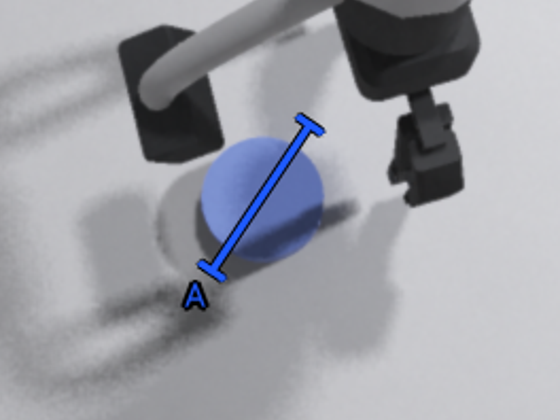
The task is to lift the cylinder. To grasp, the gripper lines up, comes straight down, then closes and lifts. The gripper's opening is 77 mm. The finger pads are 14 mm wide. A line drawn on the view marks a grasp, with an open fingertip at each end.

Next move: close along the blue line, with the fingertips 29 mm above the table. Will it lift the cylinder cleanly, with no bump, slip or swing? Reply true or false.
false
